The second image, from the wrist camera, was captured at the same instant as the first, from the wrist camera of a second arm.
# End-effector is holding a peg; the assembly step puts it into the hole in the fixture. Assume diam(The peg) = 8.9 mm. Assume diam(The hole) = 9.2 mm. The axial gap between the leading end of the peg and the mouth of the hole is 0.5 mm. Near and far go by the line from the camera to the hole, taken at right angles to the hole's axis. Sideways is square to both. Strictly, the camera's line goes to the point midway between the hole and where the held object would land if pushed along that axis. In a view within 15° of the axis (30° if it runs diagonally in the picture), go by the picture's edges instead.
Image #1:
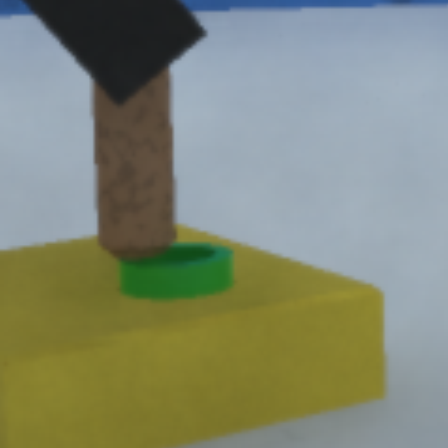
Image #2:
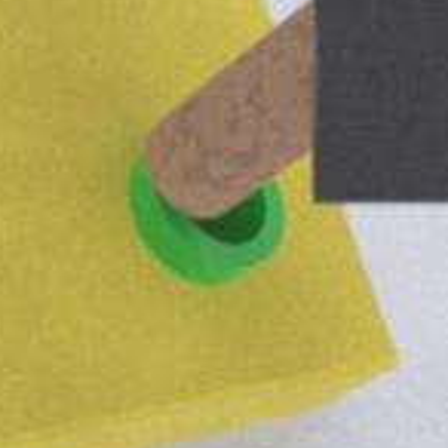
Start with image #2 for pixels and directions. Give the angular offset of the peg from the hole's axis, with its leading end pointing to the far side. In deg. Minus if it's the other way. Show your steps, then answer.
If it were straight, the peg would be seen about 45° from end-on
It's seen about 45° from end-on
Its tail end leans 45 - 45 = 0°
Answer: 0
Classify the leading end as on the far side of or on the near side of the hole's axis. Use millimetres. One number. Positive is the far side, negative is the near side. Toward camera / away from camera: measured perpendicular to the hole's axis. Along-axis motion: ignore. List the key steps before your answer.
Image #2: leading end at (180, 174), hole at (221, 192)
Image #1: leading end at (137, 253), hole at (175, 254)
Let g be the gap along the axis, d the offset away from image #2's camera, and s the offset downward in image #2
s ≈ -3.1 mm
In image #2 it looks -1.8 mm out along the axis: 0.71 g + 0.7 d + 0.01 s = -1.8
In image #1 it looks 0.4 mm out along the axis: 0.98 g + 0.16 d - 0.13 s = 0.4
Solving: g = 0.5 mm, d = -3.0 mm
Answer: -3.0
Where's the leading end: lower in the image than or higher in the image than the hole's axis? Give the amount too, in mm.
3.1 mm higher
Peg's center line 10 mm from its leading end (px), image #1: (134, 168)
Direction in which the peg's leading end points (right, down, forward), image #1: [0.02, 1.00, 0.10]
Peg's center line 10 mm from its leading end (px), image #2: (256, 117)
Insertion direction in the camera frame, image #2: [-0.61, 0.47, 0.63]
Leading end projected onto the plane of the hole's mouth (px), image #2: (177, 177)
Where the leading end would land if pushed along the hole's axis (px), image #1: (138, 257)
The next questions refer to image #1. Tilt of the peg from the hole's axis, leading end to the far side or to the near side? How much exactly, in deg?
0°
